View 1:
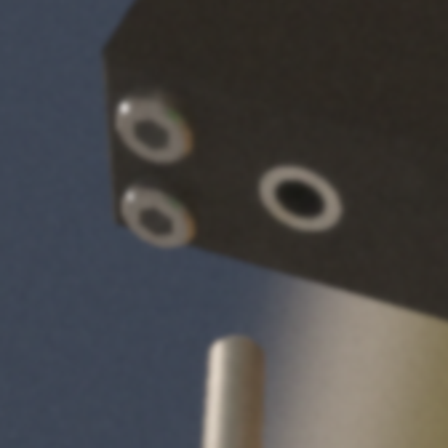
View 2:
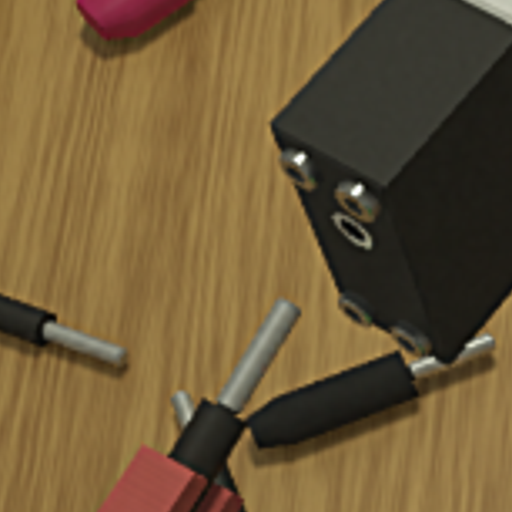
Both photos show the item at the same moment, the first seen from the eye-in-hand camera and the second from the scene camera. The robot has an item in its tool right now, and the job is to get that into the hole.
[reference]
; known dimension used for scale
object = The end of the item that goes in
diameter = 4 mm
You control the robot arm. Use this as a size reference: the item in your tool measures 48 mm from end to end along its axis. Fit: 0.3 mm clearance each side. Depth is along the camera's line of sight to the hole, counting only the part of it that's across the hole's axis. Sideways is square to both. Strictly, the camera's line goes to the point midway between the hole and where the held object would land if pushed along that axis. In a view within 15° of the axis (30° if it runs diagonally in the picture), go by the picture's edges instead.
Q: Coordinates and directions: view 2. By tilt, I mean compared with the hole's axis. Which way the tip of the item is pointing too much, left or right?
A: It points too much to the left.
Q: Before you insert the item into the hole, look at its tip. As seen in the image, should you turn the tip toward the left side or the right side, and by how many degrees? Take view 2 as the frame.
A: The right side, 10 degrees
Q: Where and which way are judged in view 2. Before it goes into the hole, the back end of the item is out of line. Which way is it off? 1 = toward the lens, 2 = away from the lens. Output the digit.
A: 2
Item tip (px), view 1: [238, 348]
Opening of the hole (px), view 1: [300, 198]
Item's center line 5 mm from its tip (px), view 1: [235, 413]
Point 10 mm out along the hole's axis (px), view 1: [259, 298]
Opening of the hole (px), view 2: [353, 230]
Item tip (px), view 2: [291, 303]
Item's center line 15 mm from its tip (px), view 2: [237, 392]
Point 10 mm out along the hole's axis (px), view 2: [310, 279]
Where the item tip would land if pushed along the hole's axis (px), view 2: [354, 231]
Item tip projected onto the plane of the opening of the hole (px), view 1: [300, 196]
